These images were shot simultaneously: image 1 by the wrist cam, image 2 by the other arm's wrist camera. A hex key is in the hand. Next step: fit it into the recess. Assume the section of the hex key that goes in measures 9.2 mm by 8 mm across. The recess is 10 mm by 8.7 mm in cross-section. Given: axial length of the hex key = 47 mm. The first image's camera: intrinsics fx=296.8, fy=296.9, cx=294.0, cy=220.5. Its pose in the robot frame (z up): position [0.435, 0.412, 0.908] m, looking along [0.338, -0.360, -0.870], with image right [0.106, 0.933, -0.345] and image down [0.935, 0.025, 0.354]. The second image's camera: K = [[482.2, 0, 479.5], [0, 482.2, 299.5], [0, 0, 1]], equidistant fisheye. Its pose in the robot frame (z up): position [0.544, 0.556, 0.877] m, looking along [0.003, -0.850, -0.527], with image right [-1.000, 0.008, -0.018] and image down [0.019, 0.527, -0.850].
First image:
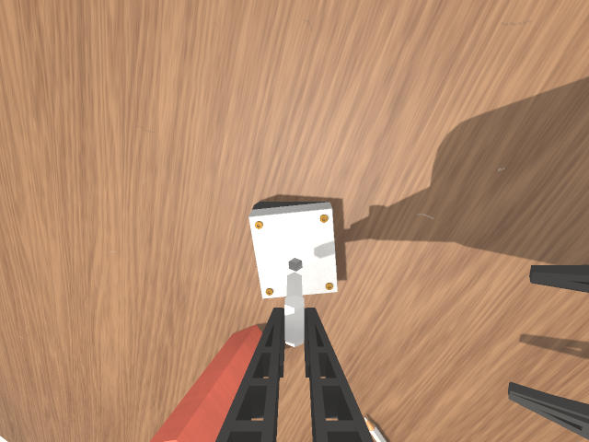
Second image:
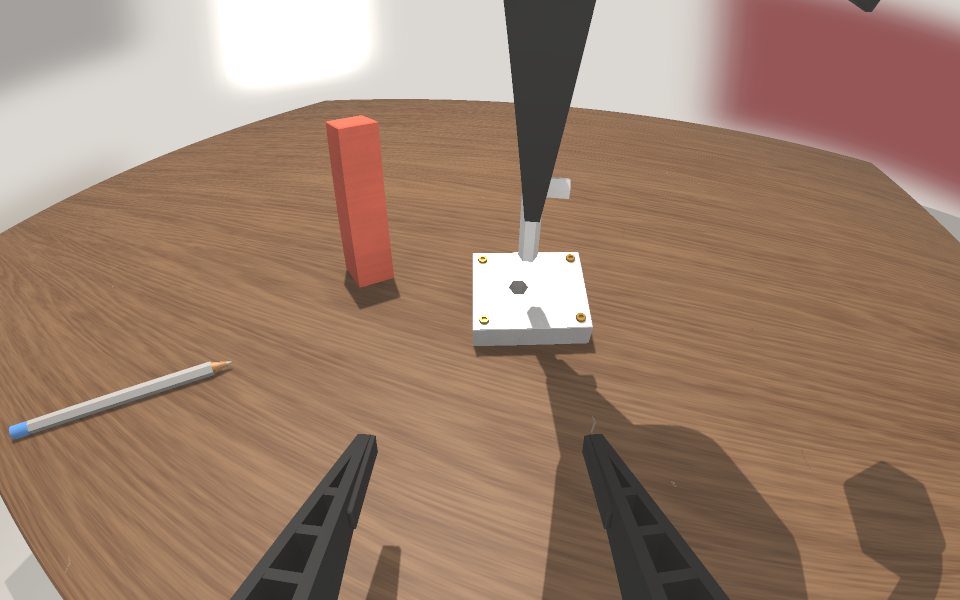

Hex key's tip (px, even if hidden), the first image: (294, 278)
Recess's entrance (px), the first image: (295, 264)
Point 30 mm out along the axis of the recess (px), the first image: (295, 291)
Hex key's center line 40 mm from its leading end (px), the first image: (294, 327)
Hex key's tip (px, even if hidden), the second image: (527, 256)
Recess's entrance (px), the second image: (518, 287)
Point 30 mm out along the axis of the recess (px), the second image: (521, 245)
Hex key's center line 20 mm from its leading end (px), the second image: (530, 225)
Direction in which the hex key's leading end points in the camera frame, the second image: [0.02, 0.61, 0.79]
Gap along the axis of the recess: 22.6 mm
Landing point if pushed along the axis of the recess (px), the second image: (525, 286)
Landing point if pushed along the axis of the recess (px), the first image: (294, 259)
